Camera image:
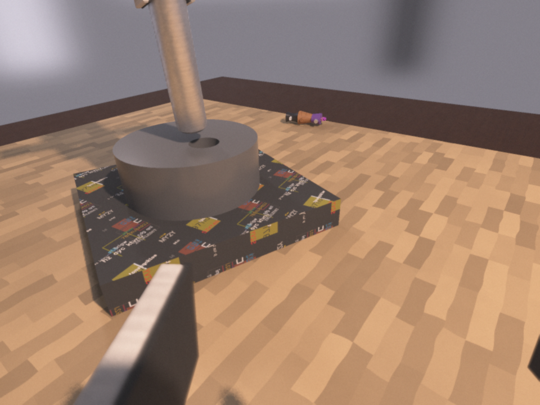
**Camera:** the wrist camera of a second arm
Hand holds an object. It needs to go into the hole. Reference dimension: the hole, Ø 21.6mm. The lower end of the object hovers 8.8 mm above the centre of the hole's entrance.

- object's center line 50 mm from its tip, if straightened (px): (181, 50)
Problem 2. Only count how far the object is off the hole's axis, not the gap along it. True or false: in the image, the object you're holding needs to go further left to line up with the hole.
False
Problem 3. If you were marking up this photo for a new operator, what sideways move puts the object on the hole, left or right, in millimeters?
Right, 6 mm
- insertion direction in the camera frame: [0.02, 0.87, 0.50]
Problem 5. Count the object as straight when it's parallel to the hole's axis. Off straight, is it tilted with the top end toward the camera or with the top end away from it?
Top toward
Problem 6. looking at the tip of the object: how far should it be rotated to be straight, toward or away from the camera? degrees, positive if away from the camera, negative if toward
-7.5°
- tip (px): (192, 128)
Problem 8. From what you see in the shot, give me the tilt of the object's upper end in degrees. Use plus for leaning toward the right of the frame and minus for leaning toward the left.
-3.1°
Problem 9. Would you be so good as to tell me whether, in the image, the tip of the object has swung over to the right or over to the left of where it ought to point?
It has swung 3.1° over to the right.
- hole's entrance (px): (204, 142)
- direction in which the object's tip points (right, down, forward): [0.05, 0.79, 0.61]
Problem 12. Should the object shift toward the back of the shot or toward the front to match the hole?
Toward the front
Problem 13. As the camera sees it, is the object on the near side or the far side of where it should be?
the far side
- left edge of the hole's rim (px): (188, 144)
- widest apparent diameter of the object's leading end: 25 px
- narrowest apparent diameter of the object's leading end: 10 px
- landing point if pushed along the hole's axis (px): (194, 140)
